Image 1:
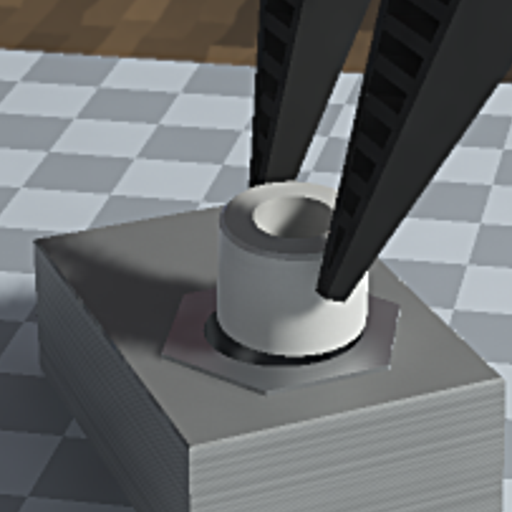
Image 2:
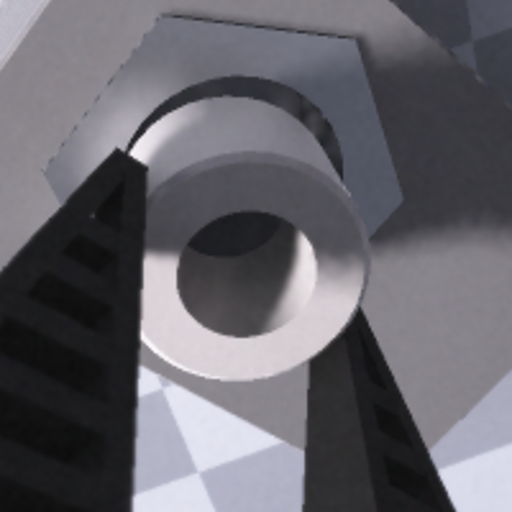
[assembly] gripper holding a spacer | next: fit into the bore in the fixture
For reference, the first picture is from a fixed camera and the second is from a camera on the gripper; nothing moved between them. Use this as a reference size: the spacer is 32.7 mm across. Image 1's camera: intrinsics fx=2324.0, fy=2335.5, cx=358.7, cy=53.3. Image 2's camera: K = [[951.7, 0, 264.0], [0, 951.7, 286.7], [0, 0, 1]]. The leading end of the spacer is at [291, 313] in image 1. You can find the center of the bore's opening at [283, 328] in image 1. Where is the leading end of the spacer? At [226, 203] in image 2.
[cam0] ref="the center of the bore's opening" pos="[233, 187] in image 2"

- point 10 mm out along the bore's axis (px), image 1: [283, 287]
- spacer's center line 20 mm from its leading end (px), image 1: [294, 234]
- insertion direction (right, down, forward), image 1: [0.00, 0.94, 0.35]
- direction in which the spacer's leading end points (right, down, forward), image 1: [-0.04, 0.90, 0.44]
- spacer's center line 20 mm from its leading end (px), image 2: [242, 261]
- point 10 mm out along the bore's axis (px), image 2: [246, 216]
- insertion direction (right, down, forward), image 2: [-0.22, -0.51, 0.83]
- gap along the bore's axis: 3.5 mm
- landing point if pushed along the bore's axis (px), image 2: [222, 193]
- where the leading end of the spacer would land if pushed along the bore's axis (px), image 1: [291, 328]
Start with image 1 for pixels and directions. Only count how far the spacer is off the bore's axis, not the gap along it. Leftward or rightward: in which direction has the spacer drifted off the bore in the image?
Rightward
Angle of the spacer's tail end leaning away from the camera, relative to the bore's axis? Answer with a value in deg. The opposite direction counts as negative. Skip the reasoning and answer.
-5.6
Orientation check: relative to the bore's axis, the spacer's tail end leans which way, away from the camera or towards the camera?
towards
